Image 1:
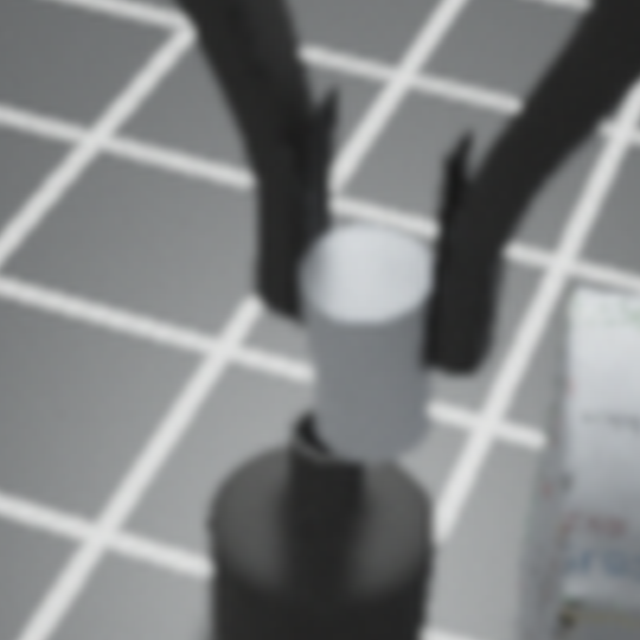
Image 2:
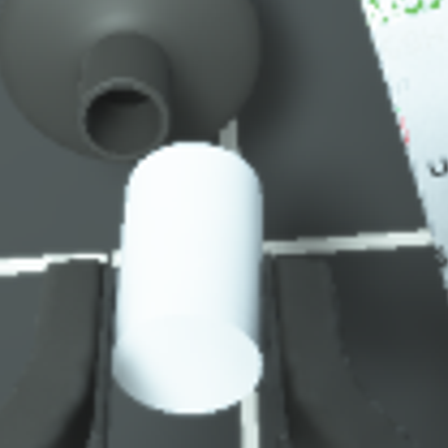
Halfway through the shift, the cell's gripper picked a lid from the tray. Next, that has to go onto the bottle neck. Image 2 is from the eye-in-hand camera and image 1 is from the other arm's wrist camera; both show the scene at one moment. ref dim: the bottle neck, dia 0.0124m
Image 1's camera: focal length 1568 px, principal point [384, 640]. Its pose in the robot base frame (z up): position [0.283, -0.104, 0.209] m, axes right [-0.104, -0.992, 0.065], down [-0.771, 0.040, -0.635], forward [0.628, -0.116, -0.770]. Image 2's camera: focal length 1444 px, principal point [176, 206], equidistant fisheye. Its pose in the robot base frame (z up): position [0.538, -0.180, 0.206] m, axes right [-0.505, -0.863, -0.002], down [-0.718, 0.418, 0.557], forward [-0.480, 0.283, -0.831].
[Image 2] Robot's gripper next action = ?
Tilt the lid's rear end 9 degrees nearer to the camera, pivoting on its leading end. Move the lid 9 mm to the left and 4 mm nearer to the camera. Then slide it straight on.
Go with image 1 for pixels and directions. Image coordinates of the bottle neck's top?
[327, 431]
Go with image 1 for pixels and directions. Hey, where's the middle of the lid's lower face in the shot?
[374, 418]
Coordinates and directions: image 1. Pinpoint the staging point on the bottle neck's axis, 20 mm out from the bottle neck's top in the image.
[333, 328]
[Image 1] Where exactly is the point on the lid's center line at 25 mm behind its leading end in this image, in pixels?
[367, 293]
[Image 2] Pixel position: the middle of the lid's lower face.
[194, 193]
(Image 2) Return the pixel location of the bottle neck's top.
[123, 121]
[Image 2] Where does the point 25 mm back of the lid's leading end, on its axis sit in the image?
[187, 340]
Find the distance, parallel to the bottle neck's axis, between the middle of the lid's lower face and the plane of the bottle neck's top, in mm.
10 mm
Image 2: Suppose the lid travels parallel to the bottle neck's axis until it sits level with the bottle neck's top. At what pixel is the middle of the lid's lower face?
[193, 150]
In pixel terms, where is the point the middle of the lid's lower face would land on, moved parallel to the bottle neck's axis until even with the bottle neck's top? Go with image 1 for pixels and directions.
[370, 469]
